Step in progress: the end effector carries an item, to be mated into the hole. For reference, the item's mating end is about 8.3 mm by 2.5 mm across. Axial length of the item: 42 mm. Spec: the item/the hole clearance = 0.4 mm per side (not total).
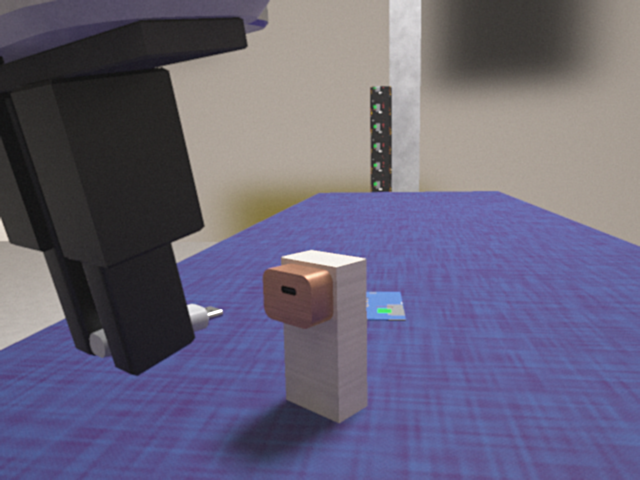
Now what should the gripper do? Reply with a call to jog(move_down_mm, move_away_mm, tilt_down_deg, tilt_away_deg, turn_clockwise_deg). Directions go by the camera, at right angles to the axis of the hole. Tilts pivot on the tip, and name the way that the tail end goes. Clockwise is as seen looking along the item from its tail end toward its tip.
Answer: jog(0.1, -0.3, 0, 0, 0)
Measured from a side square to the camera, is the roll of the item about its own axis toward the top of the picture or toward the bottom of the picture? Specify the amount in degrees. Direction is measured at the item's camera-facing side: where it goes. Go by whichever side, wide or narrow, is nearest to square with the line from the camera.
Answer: Down, 20°
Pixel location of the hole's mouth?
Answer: (288, 290)
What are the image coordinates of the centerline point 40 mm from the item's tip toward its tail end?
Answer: (103, 343)
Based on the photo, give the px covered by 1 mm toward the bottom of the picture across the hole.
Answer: 2.5
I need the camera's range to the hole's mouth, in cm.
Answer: 20.3 cm
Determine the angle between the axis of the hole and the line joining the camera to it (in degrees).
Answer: 49°
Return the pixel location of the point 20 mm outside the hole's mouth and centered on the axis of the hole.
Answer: (249, 301)
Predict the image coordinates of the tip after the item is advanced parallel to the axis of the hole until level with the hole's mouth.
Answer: (288, 290)
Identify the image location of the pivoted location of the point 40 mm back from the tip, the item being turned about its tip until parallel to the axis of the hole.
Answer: (103, 343)
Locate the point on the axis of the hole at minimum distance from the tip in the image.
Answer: (217, 311)
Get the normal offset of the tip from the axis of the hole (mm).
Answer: 0 mm
